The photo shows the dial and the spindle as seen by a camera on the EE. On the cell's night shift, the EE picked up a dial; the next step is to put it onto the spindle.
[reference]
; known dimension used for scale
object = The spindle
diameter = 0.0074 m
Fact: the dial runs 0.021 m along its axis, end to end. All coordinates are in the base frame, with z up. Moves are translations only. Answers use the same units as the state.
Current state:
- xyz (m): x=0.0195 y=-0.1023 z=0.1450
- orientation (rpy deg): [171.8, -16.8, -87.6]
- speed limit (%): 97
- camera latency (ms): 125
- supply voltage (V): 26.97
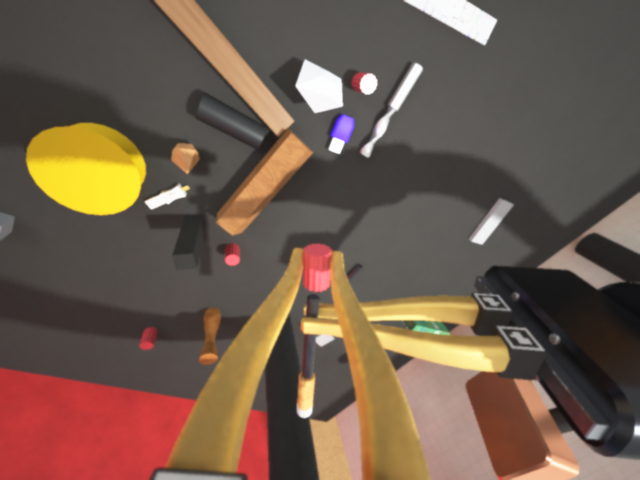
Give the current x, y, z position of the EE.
x=0.0195 y=-0.1023 z=0.1450
